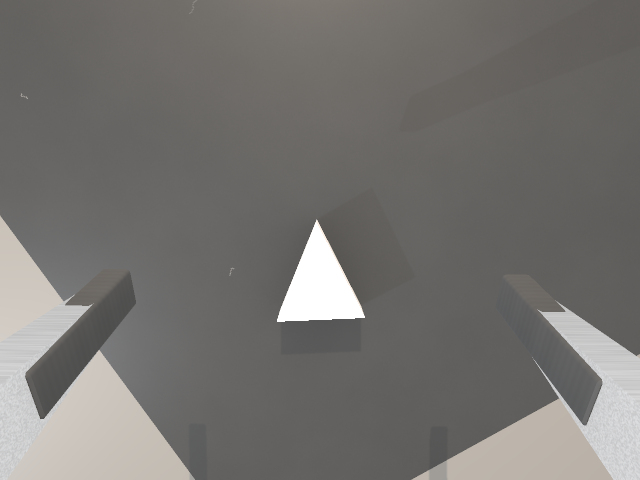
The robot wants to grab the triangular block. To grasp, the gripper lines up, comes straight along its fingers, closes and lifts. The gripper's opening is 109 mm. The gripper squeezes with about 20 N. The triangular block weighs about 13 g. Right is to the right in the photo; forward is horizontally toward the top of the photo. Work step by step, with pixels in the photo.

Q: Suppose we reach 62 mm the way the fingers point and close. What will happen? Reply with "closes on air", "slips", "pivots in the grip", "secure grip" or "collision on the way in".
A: Open fingertips: (195, 216) and (439, 220)
Their height above the table: 9 mm
Way in: clear.
The fingers overlap it by 10 mm from their tips.
Width at the pads: 5 mm
Once gripped, the pads press on it about 25° from head-on.
Weight: about 13 g
Center of mass: (319, 283)
The pads can hold that.
Answer: secure grip
